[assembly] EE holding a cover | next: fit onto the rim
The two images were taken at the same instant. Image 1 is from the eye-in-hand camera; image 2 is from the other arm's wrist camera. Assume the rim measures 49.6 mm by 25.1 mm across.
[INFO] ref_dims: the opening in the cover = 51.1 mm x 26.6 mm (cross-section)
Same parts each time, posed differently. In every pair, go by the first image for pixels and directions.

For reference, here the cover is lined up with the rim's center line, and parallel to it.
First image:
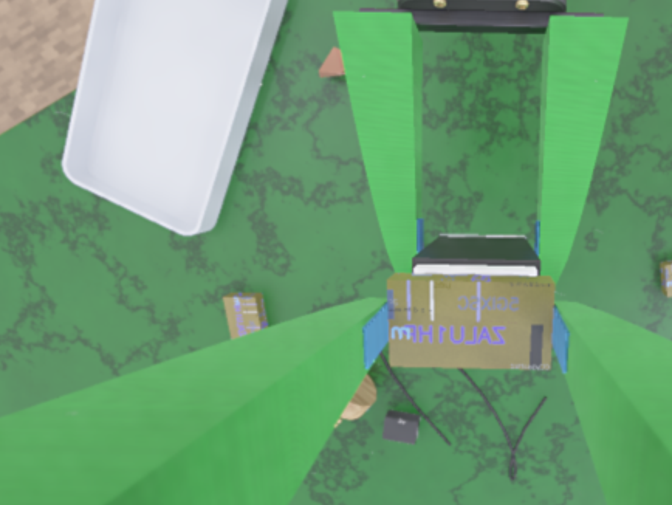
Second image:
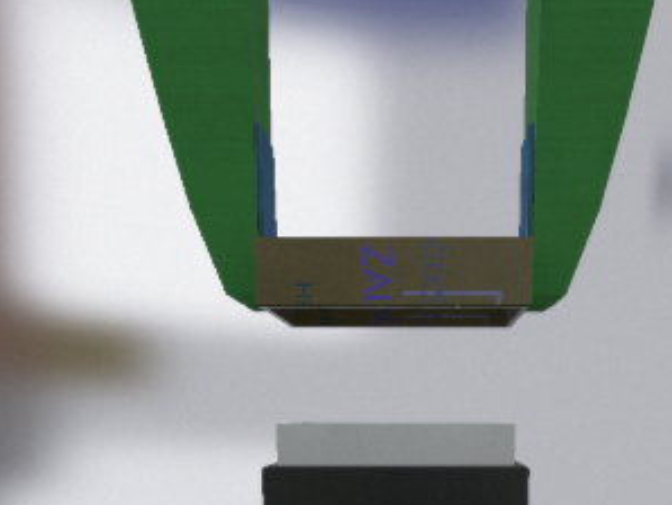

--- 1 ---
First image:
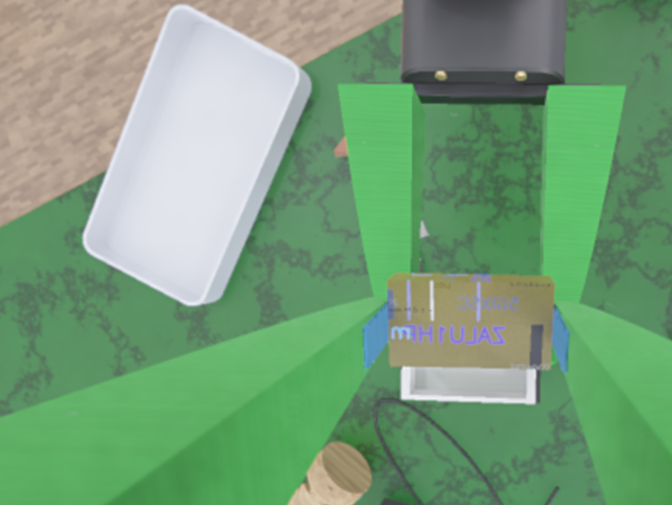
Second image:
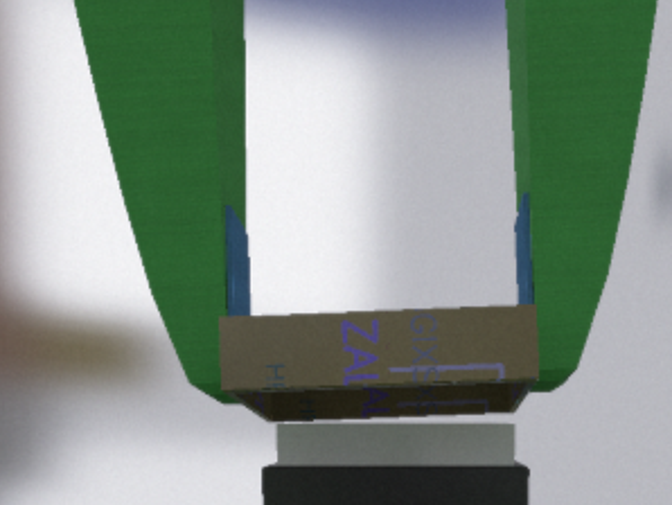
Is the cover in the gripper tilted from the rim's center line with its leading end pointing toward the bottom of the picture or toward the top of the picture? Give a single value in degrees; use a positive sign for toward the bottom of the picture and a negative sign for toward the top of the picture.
-10.8
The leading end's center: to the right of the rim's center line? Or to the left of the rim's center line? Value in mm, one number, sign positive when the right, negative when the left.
1.8
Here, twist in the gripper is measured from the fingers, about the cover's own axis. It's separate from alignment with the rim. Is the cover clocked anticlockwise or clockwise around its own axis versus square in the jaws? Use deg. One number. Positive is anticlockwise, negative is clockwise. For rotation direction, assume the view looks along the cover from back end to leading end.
0.0
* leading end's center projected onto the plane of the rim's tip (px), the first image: (473, 314)

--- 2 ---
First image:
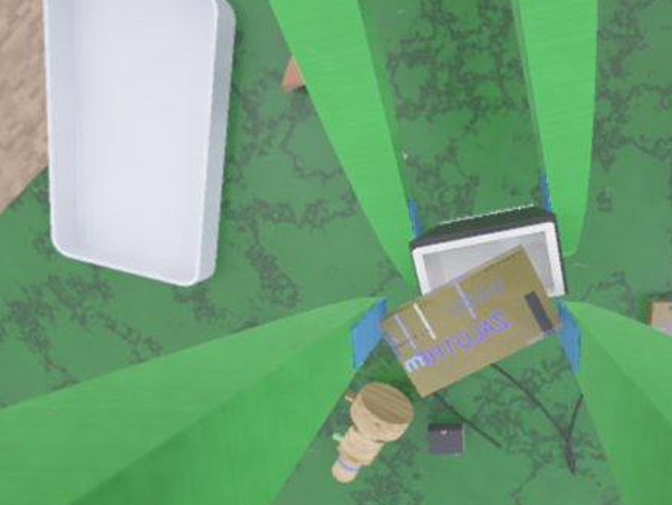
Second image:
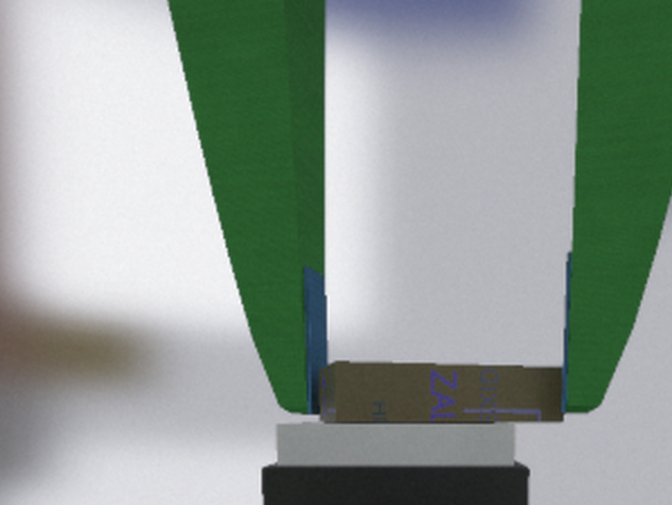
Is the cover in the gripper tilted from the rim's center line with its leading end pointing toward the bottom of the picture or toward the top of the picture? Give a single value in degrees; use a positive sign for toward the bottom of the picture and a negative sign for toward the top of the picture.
0.0
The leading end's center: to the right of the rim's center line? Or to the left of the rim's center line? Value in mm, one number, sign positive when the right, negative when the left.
-6.0
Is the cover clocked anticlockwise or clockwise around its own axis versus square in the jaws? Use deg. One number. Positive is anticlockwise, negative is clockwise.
28.9
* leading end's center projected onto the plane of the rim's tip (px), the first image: (472, 314)

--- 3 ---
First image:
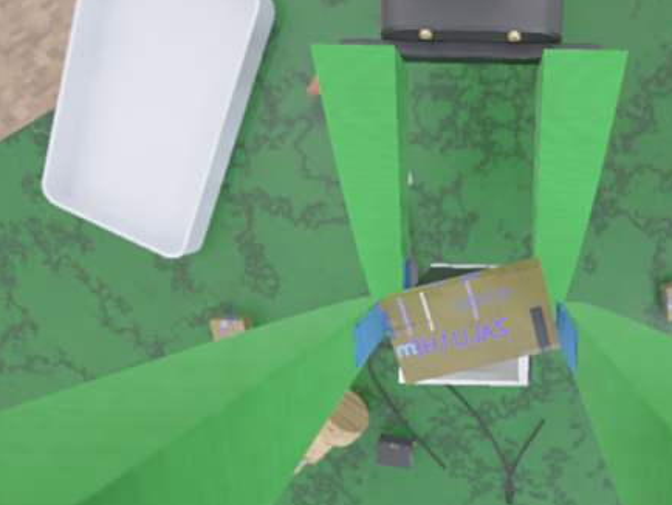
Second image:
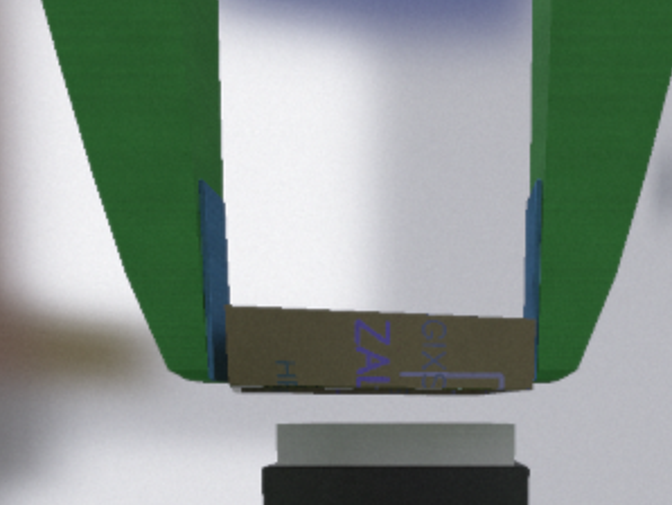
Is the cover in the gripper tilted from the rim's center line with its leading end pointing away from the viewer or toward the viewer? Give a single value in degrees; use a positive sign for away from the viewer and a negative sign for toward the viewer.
0.0
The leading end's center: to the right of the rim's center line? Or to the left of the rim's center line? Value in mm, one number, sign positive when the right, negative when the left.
0.9
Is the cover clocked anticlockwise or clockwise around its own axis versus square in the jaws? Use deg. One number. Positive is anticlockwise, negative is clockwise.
15.6
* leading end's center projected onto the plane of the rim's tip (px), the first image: (473, 310)
